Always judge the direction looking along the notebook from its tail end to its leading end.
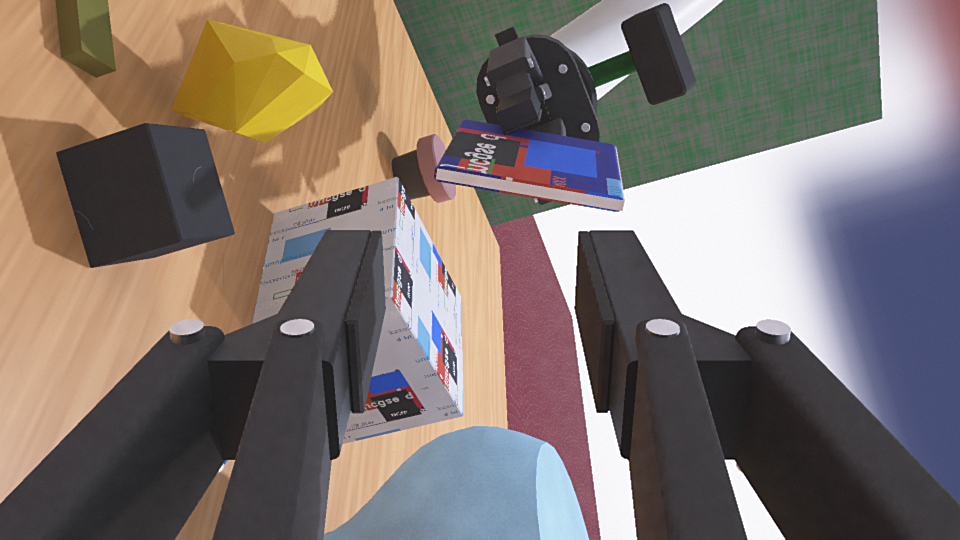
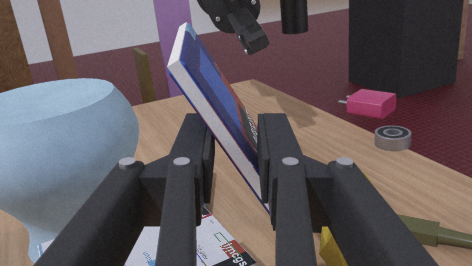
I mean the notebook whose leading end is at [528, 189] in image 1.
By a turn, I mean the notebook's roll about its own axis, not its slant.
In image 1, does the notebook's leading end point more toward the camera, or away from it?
Toward
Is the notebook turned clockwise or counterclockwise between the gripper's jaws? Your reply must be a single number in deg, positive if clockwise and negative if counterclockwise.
-32
